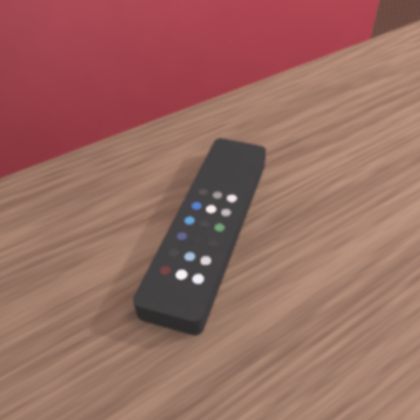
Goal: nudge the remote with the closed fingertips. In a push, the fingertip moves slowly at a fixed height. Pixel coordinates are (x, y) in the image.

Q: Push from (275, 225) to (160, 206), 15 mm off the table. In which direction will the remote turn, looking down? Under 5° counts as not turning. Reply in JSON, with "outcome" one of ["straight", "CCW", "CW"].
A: {"outcome": "CCW"}
